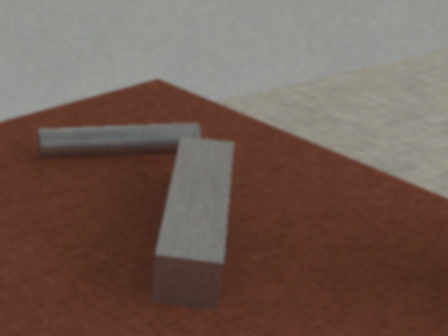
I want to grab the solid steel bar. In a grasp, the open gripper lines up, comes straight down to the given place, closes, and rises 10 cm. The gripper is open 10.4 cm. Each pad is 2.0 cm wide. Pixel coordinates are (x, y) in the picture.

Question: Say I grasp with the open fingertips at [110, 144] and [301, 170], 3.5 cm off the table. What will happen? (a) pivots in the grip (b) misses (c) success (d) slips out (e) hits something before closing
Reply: b
